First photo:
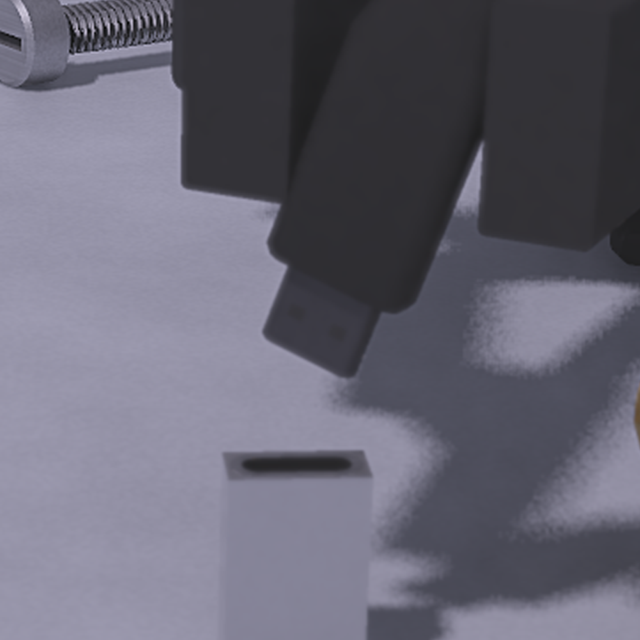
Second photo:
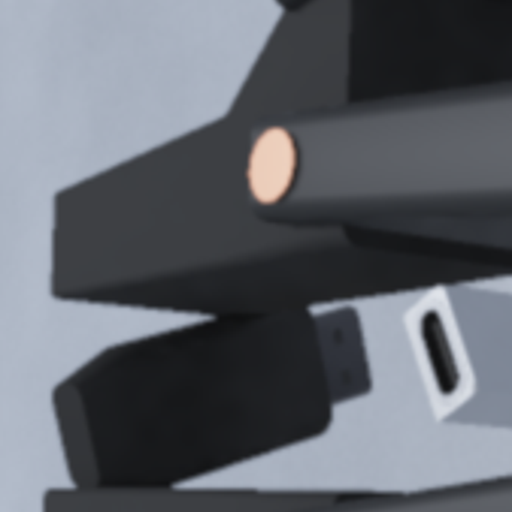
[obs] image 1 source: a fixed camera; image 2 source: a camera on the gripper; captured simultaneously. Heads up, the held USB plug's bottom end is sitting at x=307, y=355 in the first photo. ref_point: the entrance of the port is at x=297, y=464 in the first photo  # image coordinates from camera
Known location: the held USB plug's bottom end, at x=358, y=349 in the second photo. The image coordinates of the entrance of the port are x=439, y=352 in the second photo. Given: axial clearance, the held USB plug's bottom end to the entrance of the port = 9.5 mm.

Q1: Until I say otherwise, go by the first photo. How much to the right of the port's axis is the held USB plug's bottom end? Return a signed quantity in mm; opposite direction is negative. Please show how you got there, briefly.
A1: Tip at x=307, y=355, port at x=297, y=464
Gap along the axis ≈ 9.5 mm
Pushed straight in, it lands at x=303, y=466
Its miss has a component of 6.8 px to the right
Scale that way ≈ 12.47 px/mm
Offset = 6.8 / 12.47 = 0.5 mm
Answer: 0.5
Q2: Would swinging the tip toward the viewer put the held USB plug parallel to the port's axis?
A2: Yes
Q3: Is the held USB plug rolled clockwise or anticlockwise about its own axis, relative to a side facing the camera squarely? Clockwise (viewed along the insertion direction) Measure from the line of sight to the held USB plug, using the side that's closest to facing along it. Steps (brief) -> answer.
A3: Across its tip, its midline runs from x=262, y=332 to x=353, y=378
Square to the camera, that would run from x=259, y=336 to x=355, y=374
So it's rolled about 13° clockwise
Answer: Clockwise
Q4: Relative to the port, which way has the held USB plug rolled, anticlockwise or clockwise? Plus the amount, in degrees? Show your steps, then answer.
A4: Across its tip, its midline runs from x=262, y=332 to x=353, y=378
Matched to the port, that would run from x=259, y=341 to x=355, y=369
So it's rolled about 28° clockwise
Answer: Clockwise, 28°
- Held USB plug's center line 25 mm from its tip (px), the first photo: x=422, y=69
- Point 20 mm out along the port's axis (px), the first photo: x=305, y=227
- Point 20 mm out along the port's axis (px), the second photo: x=265, y=331
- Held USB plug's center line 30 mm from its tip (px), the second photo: x=96, y=430
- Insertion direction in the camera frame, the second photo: [0.84, 0.04, 0.54]
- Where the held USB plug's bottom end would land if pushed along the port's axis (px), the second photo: x=438, y=359
